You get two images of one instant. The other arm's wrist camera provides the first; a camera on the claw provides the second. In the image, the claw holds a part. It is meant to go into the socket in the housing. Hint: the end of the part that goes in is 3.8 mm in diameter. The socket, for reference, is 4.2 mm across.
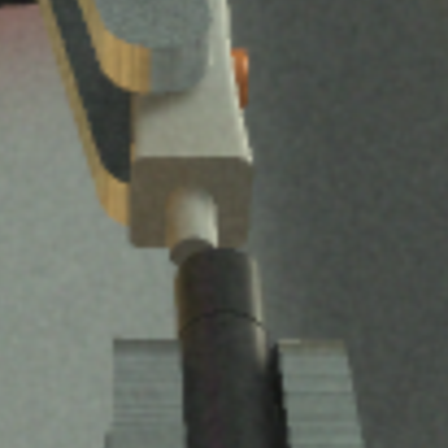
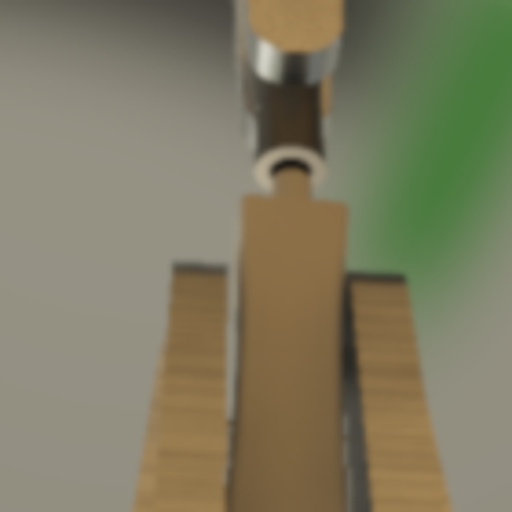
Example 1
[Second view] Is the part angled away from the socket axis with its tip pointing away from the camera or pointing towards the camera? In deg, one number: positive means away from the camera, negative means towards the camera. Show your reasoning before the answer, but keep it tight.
If it were straight, the part would be seen about 51° from end-on
It's seen about 50° from end-on
Its tail end leans 51 - 50 = 1° towards the camera, so its tip points away from the camera
Final answer: 1
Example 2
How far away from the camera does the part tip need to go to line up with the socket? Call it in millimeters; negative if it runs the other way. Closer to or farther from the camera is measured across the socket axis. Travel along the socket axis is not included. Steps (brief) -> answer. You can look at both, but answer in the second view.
The second view: tip at (291, 183), socket at (290, 171)
The first view: tip at (193, 255), socket at (219, 281)
Let g be the gap along the axis, d the offset away from the second view's camera, and s the offset to the right in the second view
s ≈ 0.1 mm
In the second view it looks 1.0 mm out along the axis: 0.77 g + 0.64 d = 1.0
In the first view it looks -1.8 mm across the axis (right is positive): 0.98 d - 0.2 s = -1.8
Solving: g = 2.8 mm, d = -1.8 mm
Final answer: 1.8
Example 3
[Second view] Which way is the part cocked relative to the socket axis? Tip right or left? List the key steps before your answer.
Tip at (291, 183)
30 mm back along its center line: (284, 499)
If it were straight, that would be at (305, 504)
The difference has a component of 20.8 px left
At about 13.51 px/mm, that's 20.8 / 13.51 = 1.5 mm
Its tail end leans asin(1.5 / 30) = 3° that way, so its tip points right
Final answer: right
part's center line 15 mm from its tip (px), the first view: (184, 125)
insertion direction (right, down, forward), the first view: [-0.01, 0.48, -0.88]
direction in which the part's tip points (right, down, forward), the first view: [0.01, 0.53, -0.85]
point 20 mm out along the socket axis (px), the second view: (298, 364)
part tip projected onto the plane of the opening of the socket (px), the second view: (290, 158)
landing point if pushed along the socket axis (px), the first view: (195, 280)
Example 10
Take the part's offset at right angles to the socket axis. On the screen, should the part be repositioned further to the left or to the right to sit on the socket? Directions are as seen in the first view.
It should be repositioned further to the right.
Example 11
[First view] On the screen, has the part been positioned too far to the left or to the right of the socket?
It has been positioned too far to the left.
